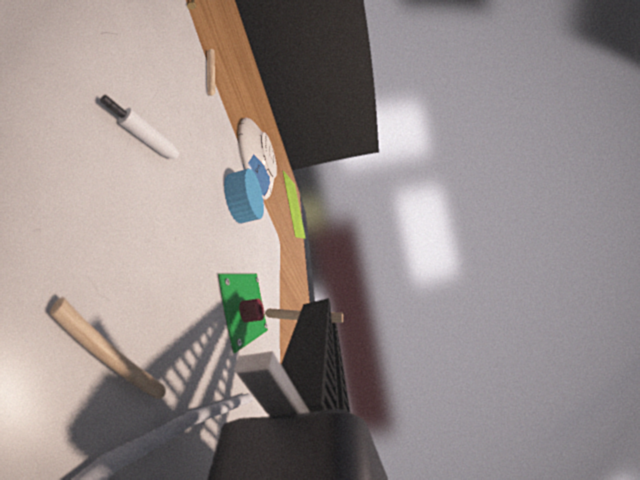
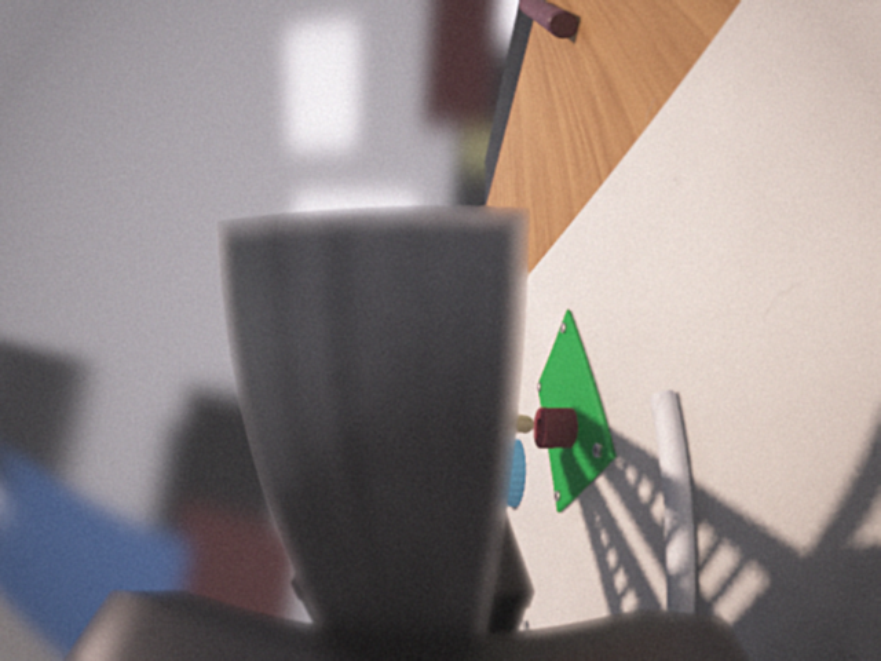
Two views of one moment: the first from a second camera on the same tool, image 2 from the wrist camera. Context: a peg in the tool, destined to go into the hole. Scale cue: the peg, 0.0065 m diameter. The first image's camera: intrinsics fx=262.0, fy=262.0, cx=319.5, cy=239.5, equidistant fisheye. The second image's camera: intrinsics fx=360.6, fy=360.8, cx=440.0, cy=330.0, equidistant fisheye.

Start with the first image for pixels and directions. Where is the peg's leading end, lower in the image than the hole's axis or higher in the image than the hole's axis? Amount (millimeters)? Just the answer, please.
Lower, 2.6 mm
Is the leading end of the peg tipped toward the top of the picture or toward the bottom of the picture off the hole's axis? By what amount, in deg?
Up, 12.7 deg
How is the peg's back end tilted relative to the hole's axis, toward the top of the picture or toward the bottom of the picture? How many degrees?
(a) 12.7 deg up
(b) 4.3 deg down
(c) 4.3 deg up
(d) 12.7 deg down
d
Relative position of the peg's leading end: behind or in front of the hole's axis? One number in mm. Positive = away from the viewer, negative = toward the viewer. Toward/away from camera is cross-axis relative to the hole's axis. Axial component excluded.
-0.3
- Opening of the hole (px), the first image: (260, 309)
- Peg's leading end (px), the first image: (265, 312)
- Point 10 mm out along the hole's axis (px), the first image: (274, 307)
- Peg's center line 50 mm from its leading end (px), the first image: (342, 317)
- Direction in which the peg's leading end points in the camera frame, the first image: [-0.99, -0.01, 0.14]
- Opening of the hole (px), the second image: (538, 427)
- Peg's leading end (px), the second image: (532, 425)
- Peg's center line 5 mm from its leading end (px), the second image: (520, 423)
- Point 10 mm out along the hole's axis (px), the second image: (512, 427)
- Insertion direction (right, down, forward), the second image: [1.00, 0.06, 0.03]
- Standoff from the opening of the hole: 3.0 mm
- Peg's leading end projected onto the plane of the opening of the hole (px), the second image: (541, 425)
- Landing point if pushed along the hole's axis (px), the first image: (261, 313)
